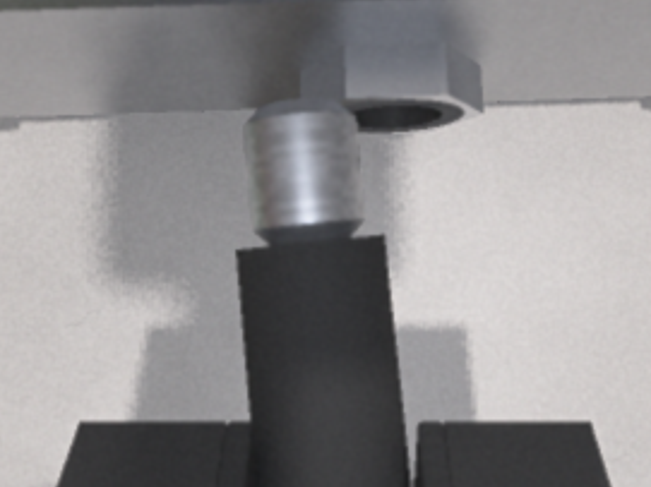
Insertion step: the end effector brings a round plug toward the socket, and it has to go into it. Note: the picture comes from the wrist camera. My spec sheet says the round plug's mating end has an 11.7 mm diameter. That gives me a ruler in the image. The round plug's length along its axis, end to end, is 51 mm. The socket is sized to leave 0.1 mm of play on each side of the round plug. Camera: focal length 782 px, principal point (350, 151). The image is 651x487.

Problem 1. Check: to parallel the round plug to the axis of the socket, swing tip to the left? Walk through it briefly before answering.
Tip at (297, 106)
30 mm back along its center line: (326, 403)
If it were straight, that would be at (304, 409)
The difference has a component of 21.0 px to the right
At about 10.26 px/mm, that's 21.0 / 10.26 = 2.0 mm
Its back end leans asin(2.0 / 30) = 4° that way, so its tip points to the left
Final answer: no

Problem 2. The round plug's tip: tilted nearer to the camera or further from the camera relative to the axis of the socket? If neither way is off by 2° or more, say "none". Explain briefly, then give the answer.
Tip at (297, 106)
30 mm back along its center line: (326, 403)
If it were straight, that would be at (304, 409)
The difference has a component of 3.2 px further from the camera
At about 1.45 px/mm, that's 3.2 / 1.45 = 2.2 mm
Its back end leans asin(2.2 / 30) = 4° that way, so its tip points nearer to the camera
Final answer: nearer

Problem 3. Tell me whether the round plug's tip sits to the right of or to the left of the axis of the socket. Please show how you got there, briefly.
Tip at (297, 106), socket at (392, 117)
Gap along the axis ≈ 1.5 mm
Pushed straight in, it lands at (297, 92)
Its miss has a component of 93.9 px to the left
Scale that way ≈ 8.96 px/mm
Offset = 93.9 / 8.96 = 10.5 mm
Final answer: left

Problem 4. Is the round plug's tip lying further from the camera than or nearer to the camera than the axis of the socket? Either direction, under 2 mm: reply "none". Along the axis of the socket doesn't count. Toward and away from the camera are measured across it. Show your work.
Tip at (297, 106), socket at (392, 117)
Gap along the axis ≈ 1.5 mm
Pushed straight in, it lands at (297, 92)
Its miss has a component of 27.8 px nearer to the camera
Scale that way ≈ 2.2 px/mm
Offset = 27.8 / 2.2 = 12.6 mm
Final answer: nearer

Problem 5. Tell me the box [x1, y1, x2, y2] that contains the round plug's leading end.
[258, 98, 336, 113]

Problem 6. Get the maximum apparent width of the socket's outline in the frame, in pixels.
100 px

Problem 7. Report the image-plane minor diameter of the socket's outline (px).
23 px

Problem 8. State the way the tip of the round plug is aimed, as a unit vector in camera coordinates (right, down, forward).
[-0.10, -0.99, 0.11]

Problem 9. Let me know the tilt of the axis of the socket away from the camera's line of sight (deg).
77°

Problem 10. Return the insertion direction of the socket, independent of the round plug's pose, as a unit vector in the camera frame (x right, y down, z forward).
[-0.03, -0.98, 0.19]

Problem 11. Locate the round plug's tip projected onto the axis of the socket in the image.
(393, 129)

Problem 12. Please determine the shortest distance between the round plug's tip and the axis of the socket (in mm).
16.4 mm
